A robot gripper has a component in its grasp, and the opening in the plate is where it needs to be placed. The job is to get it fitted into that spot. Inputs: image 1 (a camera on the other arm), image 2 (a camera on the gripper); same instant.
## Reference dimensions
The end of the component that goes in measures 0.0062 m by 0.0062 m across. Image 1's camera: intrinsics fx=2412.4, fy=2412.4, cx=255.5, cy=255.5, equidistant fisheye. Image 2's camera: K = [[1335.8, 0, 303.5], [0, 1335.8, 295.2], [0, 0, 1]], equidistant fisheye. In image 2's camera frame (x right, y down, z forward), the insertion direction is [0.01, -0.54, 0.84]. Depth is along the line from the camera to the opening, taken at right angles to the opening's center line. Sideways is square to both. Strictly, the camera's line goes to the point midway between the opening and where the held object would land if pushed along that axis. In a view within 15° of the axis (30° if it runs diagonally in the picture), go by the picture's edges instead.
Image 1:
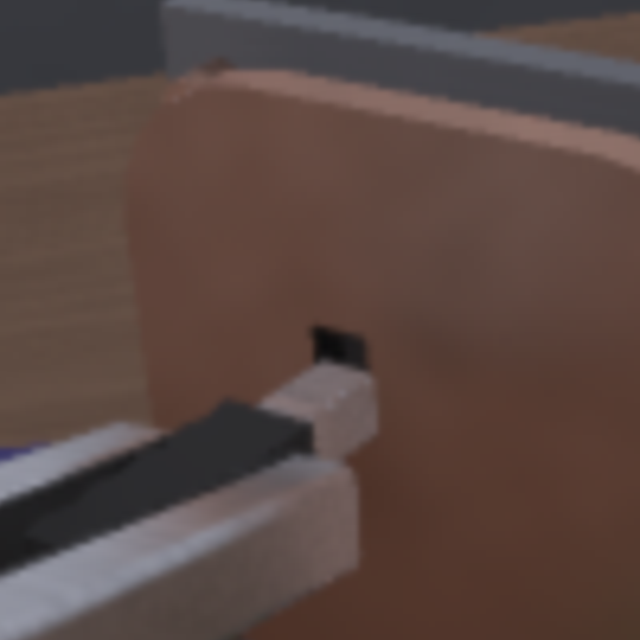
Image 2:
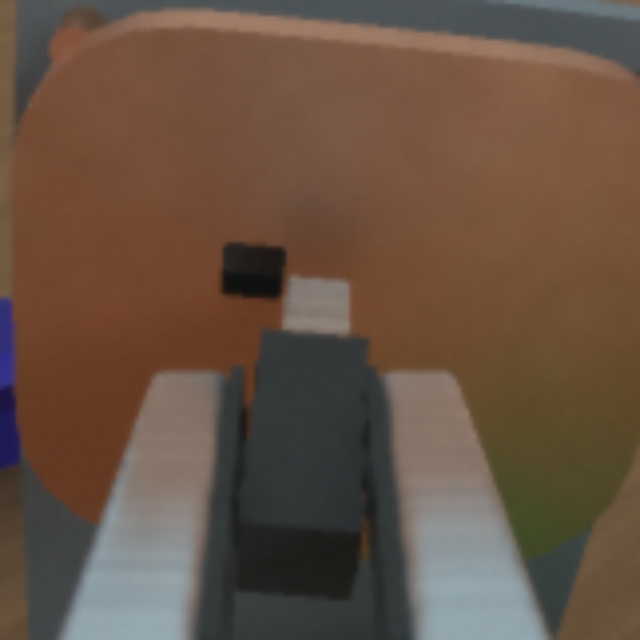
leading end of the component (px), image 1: (350, 396)
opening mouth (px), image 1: (341, 360)
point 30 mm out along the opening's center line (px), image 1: (136, 509)
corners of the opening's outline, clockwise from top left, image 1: (310, 322), (366, 337), (372, 398), (316, 383)
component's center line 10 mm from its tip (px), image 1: (280, 445)
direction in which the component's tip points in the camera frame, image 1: [0.64, -0.39, 0.66]
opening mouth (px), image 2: (253, 271)
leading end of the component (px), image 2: (316, 304)
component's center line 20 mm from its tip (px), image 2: (306, 430)
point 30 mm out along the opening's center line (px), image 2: (238, 457)
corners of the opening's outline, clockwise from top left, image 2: (223, 241), (287, 247), (281, 300), (219, 295)
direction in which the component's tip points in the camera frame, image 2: [0.05, -0.54, 0.84]
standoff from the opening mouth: 7.3 mm
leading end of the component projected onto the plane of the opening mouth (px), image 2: (316, 265)
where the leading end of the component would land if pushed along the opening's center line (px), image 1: (396, 361)
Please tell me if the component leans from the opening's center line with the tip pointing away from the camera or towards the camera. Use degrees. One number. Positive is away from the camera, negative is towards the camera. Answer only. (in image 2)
0.1
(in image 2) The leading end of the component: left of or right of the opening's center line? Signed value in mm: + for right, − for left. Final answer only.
6.6
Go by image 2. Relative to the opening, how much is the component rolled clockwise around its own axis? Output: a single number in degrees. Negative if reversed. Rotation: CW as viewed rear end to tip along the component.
-1.8
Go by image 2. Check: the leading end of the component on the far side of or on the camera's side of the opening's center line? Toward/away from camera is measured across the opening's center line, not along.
camera's side
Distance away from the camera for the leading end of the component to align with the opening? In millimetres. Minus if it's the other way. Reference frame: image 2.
1.1
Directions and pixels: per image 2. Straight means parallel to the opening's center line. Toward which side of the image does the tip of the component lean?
Right
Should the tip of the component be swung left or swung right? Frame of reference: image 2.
It should be swung left.
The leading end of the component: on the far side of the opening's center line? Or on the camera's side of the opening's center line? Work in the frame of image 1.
camera's side
